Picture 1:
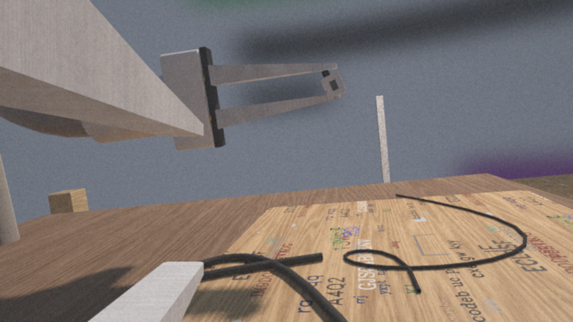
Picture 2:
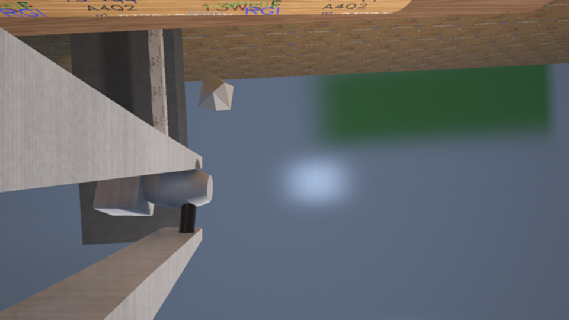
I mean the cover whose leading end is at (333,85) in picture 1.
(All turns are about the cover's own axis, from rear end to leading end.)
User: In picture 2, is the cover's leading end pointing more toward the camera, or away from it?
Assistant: Away
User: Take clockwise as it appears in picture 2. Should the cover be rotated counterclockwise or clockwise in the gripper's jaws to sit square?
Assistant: Counterclockwise
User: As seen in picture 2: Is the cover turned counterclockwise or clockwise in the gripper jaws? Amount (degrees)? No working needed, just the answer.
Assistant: Clockwise, 18°
